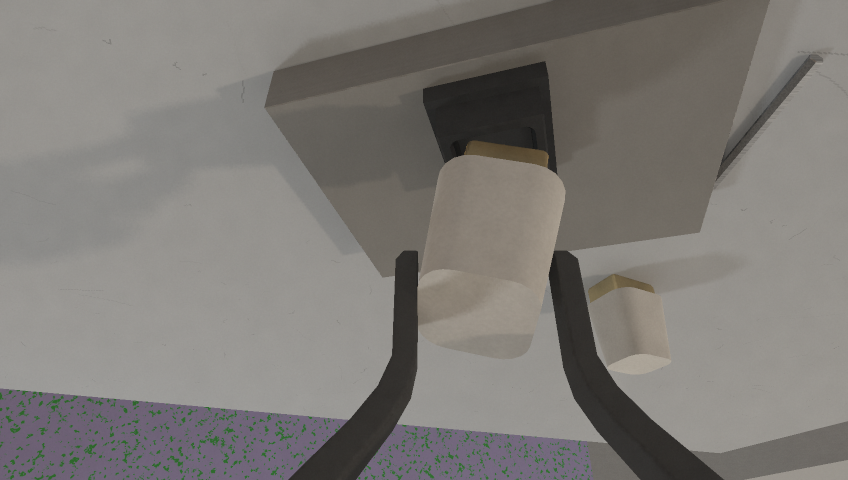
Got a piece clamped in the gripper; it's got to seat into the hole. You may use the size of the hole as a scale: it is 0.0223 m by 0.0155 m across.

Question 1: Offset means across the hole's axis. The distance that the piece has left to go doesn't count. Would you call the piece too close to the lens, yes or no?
Yes
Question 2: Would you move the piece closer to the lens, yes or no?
No
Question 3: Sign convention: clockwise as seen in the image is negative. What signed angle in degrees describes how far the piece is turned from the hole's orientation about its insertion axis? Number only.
-16
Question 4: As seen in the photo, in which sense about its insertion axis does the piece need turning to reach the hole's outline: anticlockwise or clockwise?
anticlockwise
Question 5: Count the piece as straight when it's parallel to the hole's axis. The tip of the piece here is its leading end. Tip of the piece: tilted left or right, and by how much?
Right by 11°
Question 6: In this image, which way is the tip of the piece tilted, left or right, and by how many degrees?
Right, 11 degrees
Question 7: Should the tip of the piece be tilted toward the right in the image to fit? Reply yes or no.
no
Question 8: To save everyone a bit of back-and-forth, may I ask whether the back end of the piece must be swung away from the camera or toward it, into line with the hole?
Away
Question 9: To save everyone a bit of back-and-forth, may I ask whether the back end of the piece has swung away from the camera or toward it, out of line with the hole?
Toward
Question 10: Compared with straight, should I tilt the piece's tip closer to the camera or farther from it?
Closer to the camera.
